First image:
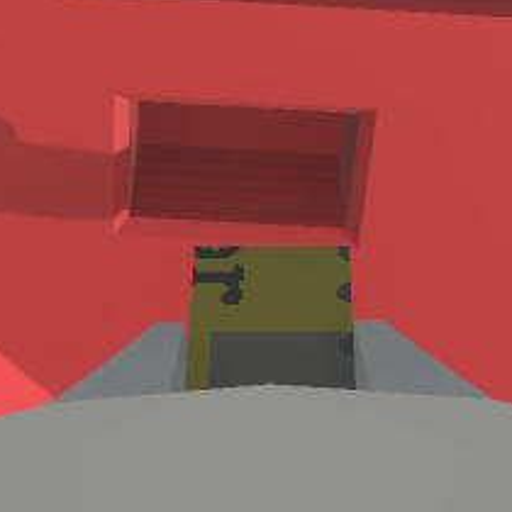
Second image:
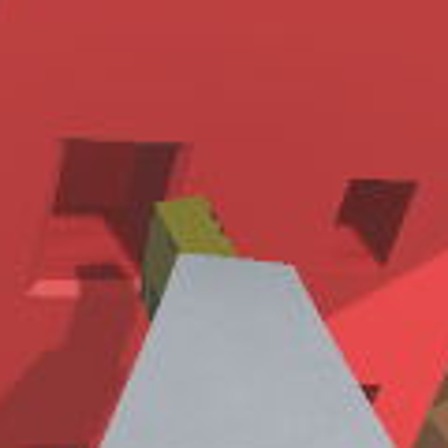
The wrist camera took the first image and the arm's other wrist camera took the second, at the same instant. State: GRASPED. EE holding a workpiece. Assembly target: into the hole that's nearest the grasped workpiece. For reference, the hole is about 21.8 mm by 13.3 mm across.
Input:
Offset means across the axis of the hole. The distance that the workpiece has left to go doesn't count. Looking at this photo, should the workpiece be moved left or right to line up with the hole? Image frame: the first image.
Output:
It should be moved left.

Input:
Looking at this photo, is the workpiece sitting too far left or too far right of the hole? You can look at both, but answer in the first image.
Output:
It's sitting too far right.

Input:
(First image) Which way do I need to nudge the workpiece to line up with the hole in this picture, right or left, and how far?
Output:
Left, 3.0 mm

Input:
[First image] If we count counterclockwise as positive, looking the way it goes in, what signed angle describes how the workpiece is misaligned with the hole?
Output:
5°

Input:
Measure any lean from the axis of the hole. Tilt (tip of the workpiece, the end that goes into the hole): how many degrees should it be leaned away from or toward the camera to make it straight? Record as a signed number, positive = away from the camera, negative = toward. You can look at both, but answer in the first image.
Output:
10°

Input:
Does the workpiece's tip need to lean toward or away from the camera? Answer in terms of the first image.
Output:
It needs to lean away from the camera.

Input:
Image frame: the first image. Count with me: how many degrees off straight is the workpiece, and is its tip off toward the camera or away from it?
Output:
10 degrees, toward the camera.

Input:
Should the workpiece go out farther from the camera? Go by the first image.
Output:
No
